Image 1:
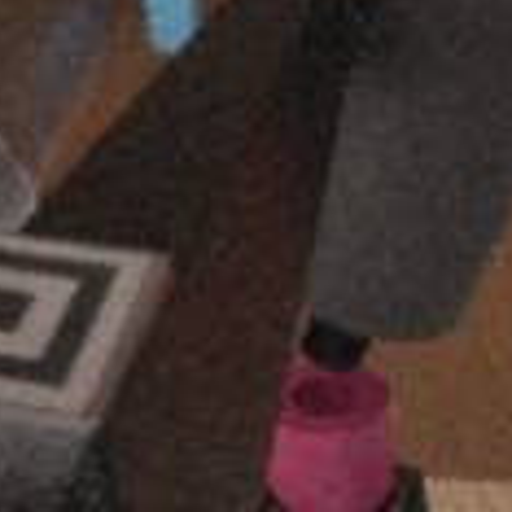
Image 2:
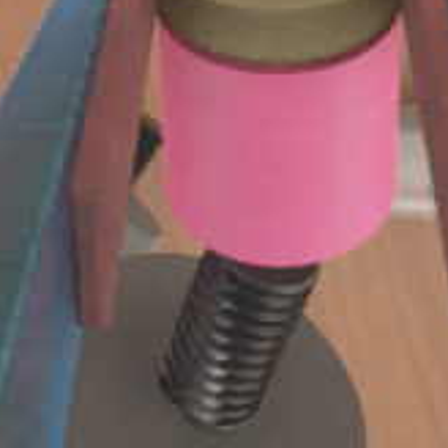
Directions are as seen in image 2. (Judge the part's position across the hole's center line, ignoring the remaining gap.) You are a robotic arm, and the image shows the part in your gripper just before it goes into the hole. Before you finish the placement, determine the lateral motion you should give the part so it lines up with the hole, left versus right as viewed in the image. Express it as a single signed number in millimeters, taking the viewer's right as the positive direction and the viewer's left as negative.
+1.1 mm

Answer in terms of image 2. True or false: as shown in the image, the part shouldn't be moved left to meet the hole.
True

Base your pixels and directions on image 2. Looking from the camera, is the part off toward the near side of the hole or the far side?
Far side

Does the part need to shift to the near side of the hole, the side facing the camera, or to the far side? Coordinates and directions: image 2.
near

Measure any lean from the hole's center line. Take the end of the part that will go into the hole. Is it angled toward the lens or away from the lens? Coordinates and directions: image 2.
Away from the lens

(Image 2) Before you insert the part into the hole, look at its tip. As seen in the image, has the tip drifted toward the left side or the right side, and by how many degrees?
The right side, 21 degrees

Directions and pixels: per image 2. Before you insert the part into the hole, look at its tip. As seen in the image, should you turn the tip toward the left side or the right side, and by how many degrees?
The left side, 21 degrees

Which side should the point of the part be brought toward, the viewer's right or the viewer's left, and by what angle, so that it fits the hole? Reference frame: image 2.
The viewer's left, 21°
